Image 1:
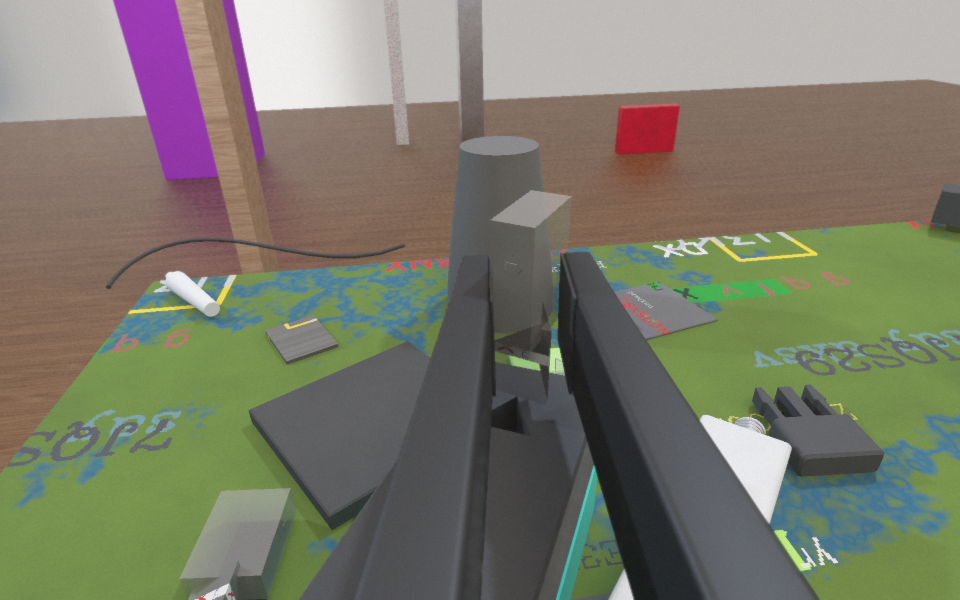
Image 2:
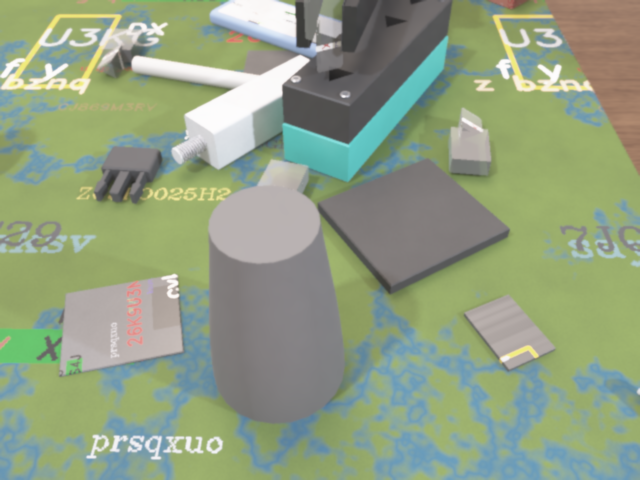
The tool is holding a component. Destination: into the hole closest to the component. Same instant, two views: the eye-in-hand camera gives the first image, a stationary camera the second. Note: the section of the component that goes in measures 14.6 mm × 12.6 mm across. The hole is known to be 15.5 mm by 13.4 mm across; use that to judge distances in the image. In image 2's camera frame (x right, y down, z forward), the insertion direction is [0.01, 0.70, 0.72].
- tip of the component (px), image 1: (526, 389)
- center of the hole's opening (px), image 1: (506, 417)
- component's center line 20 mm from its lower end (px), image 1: (528, 320)
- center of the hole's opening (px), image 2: (337, 73)
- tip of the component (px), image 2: (326, 66)
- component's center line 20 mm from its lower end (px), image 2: (326, 29)
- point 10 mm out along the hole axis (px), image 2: (337, 56)
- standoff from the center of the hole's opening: 6 mm
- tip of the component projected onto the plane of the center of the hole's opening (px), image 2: (326, 76)
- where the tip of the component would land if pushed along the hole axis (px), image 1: (525, 407)
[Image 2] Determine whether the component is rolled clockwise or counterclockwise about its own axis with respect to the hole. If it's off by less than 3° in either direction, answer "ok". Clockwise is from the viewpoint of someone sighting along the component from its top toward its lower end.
clockwise
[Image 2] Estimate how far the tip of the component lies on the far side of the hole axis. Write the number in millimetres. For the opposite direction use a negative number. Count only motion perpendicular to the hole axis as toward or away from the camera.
-3
